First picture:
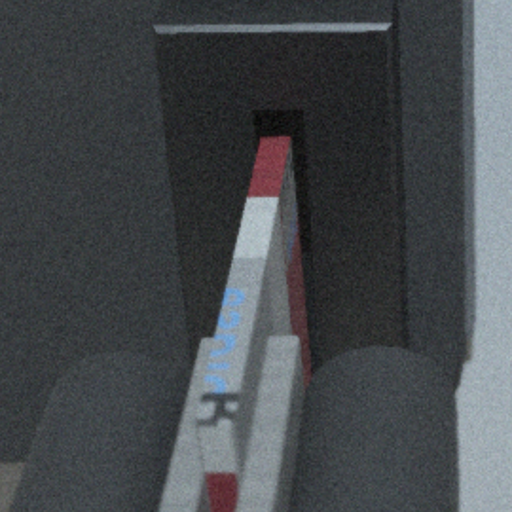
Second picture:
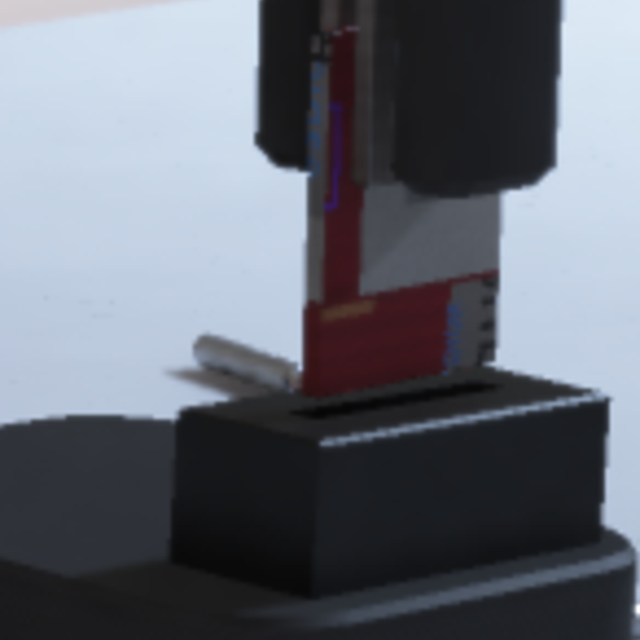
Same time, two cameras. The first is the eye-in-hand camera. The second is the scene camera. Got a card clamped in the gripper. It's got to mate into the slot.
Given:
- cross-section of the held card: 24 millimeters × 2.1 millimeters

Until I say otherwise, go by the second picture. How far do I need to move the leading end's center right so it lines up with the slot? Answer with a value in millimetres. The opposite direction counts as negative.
-0.1
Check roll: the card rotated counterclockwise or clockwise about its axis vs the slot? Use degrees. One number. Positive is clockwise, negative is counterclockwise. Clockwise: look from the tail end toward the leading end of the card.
-1
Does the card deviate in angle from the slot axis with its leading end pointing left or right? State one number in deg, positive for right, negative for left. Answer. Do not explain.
1
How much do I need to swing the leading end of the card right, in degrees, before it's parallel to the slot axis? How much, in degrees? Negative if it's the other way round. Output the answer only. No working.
-1
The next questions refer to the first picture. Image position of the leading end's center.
(289,273)
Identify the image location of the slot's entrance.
(288,258)
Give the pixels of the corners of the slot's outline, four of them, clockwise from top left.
(252,110), (303,109), (321,392), (275,393)
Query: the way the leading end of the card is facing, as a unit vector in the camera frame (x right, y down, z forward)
[-0.03, -0.49, 0.87]
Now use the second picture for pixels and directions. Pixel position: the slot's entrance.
(397,399)
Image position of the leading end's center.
(399,379)
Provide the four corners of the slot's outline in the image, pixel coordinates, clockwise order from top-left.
(284,412), (476,380), (507,388), (315,419)
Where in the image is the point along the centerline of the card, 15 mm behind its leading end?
(405,211)
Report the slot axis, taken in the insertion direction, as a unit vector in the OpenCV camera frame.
[-0.06, 0.99, 0.15]
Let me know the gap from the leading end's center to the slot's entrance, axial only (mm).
1.9 mm
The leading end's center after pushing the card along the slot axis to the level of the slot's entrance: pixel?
(398,400)
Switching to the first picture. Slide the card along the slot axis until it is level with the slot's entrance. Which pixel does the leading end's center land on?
(291,259)
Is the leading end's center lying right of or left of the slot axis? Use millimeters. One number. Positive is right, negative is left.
0.2
